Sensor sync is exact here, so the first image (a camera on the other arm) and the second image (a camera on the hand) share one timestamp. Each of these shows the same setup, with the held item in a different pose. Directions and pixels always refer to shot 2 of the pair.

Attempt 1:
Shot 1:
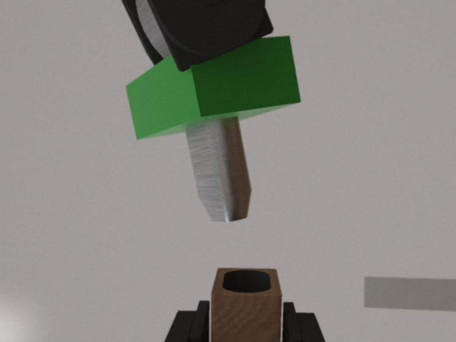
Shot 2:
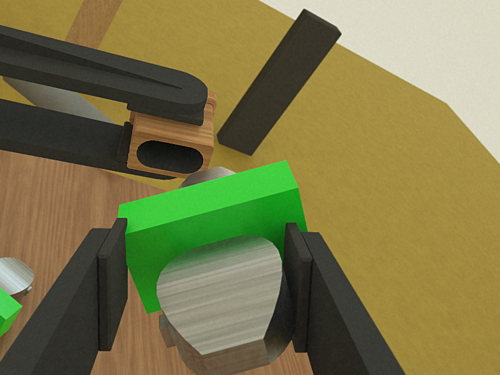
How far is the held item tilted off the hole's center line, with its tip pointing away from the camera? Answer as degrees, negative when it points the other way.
11

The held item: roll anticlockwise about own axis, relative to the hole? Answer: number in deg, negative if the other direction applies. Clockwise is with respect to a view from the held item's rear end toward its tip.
29

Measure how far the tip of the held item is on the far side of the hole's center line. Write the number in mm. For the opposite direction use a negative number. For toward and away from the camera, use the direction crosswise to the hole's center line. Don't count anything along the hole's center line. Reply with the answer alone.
-2

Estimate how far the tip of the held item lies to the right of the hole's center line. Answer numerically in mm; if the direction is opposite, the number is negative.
11

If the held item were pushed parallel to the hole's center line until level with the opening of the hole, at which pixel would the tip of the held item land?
[207, 152]

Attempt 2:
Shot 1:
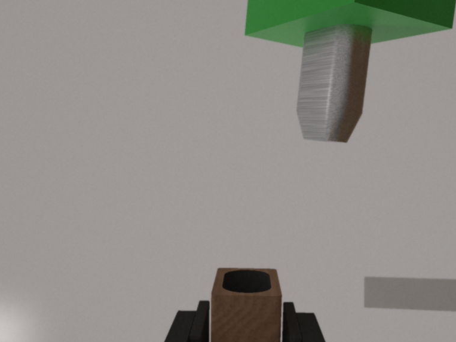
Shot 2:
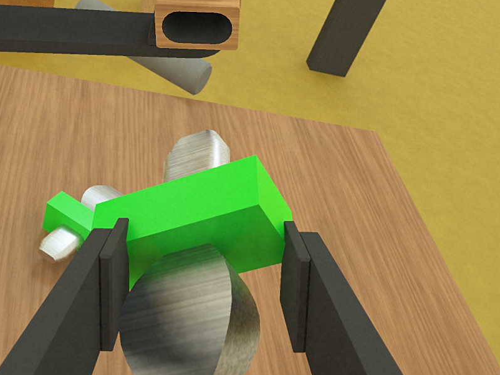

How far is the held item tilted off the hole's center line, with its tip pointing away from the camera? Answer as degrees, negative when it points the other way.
-4

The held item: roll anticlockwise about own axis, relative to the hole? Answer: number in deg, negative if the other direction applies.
27

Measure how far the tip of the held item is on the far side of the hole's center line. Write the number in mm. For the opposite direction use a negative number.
16

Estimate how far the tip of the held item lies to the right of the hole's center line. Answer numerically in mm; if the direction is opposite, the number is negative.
2

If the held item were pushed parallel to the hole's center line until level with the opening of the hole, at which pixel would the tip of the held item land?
[200, 74]

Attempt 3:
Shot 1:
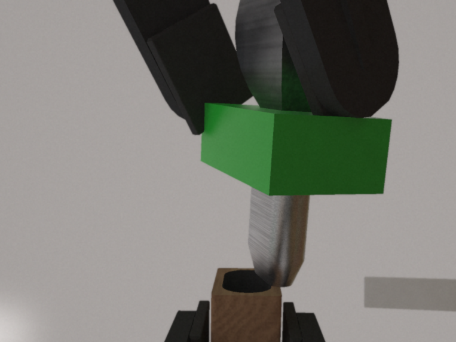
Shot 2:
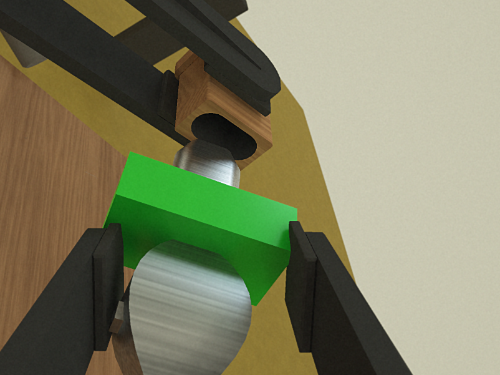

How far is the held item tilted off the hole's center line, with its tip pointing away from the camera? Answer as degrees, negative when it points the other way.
2

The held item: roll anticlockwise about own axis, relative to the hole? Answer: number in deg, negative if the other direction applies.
21

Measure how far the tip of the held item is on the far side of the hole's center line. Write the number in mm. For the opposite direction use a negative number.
4

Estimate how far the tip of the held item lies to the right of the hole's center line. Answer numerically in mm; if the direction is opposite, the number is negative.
-4

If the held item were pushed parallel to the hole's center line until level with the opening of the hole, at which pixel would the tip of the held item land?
[210, 149]

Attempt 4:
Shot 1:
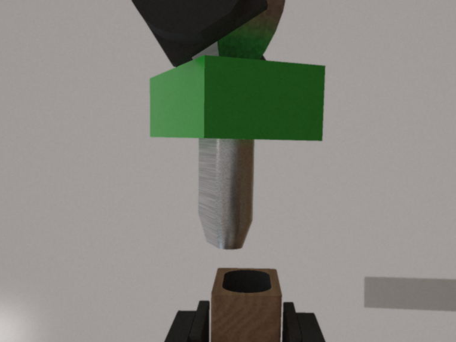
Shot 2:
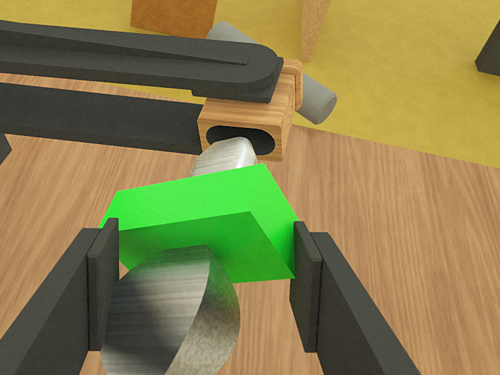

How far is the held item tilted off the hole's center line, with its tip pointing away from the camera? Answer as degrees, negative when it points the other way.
0

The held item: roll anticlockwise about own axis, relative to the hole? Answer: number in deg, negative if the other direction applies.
23

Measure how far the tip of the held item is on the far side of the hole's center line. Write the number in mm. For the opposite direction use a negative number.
-5

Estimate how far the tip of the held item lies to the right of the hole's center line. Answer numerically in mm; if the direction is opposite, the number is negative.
-2

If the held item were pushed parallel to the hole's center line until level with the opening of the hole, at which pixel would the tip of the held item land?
[238, 127]

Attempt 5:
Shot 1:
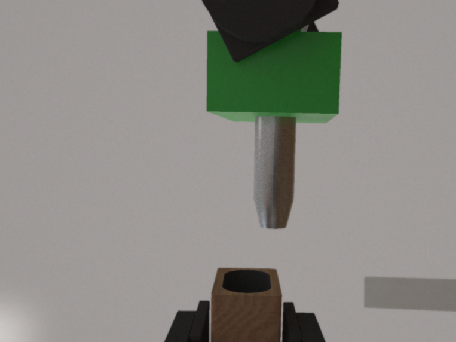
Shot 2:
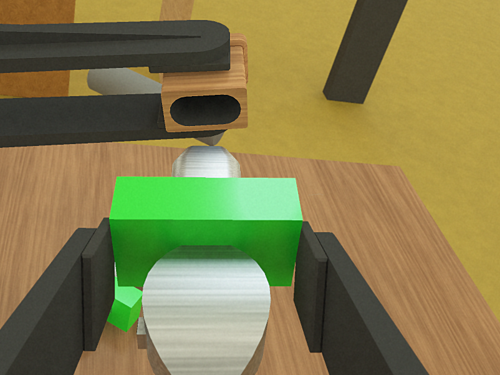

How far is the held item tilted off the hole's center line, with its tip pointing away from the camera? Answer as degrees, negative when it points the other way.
0

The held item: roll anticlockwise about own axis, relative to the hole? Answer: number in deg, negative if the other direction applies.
-5

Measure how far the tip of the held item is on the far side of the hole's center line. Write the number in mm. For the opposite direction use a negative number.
5

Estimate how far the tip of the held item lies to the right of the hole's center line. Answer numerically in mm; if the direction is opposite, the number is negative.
0

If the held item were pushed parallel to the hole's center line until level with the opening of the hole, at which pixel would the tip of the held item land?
[206, 126]

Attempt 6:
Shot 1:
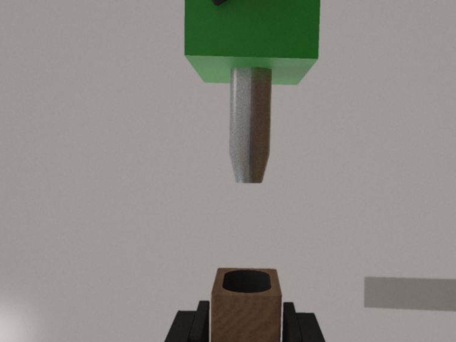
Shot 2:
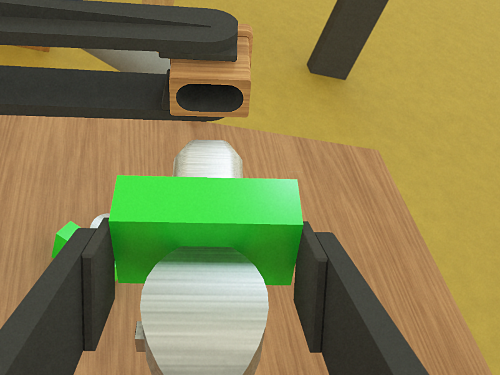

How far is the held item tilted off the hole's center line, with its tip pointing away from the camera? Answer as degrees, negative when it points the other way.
0

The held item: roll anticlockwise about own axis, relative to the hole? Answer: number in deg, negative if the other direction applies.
0

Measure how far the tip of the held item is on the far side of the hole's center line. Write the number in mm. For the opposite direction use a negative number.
0

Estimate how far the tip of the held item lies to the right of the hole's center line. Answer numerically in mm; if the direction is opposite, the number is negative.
0

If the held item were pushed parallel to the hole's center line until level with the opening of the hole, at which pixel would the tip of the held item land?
[209, 98]
